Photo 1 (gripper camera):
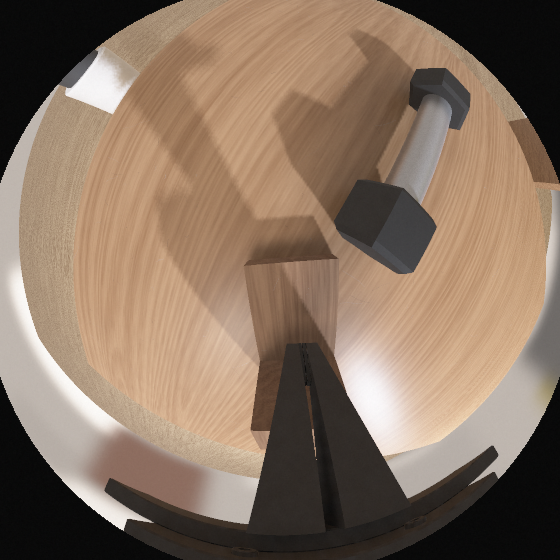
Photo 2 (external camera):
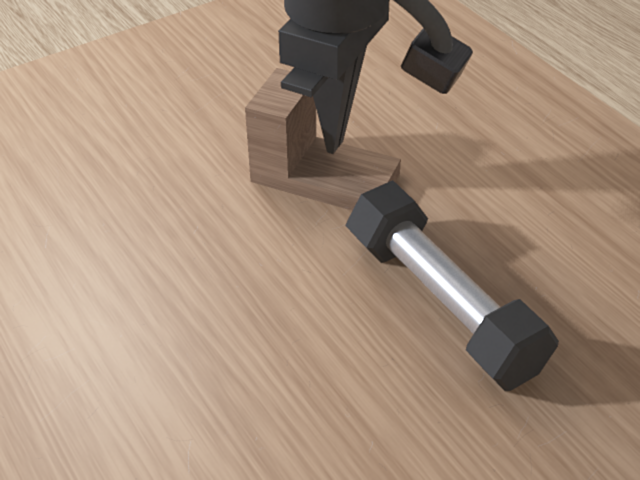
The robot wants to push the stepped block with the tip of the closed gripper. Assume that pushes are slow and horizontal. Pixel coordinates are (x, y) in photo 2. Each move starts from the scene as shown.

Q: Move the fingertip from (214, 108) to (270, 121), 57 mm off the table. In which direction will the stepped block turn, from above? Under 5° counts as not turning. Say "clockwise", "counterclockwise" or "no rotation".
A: counterclockwise

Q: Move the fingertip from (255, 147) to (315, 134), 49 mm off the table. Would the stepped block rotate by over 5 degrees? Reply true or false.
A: true

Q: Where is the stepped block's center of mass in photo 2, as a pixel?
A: (302, 144)
